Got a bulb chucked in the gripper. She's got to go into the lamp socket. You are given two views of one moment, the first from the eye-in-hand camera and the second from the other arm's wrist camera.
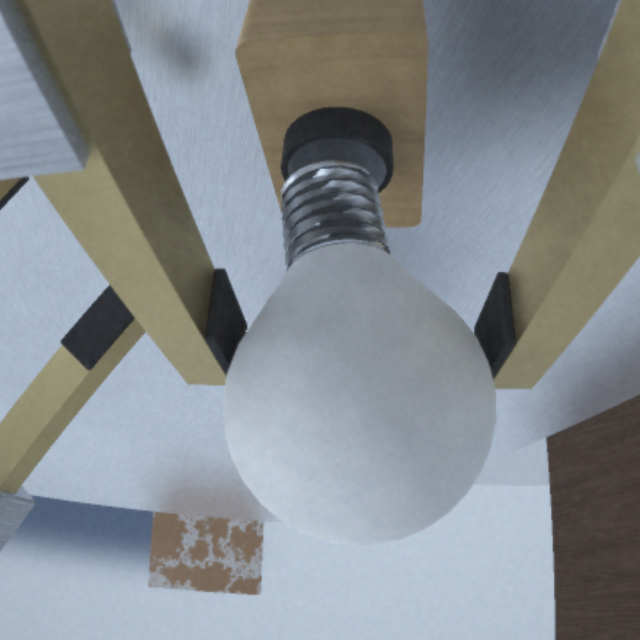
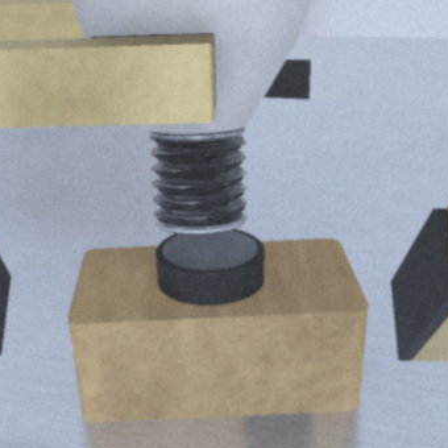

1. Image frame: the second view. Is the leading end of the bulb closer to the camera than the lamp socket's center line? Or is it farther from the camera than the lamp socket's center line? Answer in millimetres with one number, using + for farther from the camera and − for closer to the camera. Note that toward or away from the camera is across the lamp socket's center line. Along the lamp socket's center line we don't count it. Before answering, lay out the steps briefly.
The second view: leading end at (200, 223), lamp socket at (209, 248)
The first view: leading end at (328, 190), lamp socket at (336, 171)
Let g be the gap along the axis, d the offset away from the second view's camera, and s the offset to the right in the second view
s ≈ -2.2 mm
In the second view it looks 6.9 mm out along the axis: 0.9 g + 0.43 d = 6.9
In the first view it looks -2.0 mm across the axis (right is positive): 0.99 d + 0.11 s = -2.0
Solving: g = 8.5 mm, d = -1.8 mm
Answer: -1.8

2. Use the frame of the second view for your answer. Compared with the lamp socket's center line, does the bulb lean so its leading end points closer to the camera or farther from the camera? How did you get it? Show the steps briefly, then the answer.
If it were straight, the bulb would be seen about 67° from end-on
It's seen about 75° from end-on
Its back end leans 75 - 67 = 8° farther from the camera, so its leading end points closer to the camera
Answer: closer
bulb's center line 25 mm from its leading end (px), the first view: (339, 270)
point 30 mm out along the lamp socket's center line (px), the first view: (332, 264)
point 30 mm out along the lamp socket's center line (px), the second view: (206, 144)
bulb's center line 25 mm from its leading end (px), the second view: (197, 130)
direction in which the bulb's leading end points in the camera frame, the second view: [0.04, 0.93, 0.37]
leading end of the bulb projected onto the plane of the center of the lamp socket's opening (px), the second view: (202, 251)
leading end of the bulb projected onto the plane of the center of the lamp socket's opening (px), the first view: (329, 166)

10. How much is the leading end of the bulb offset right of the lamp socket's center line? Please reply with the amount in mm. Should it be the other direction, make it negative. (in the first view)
-2.0

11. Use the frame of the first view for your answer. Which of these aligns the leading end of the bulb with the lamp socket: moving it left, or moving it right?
right
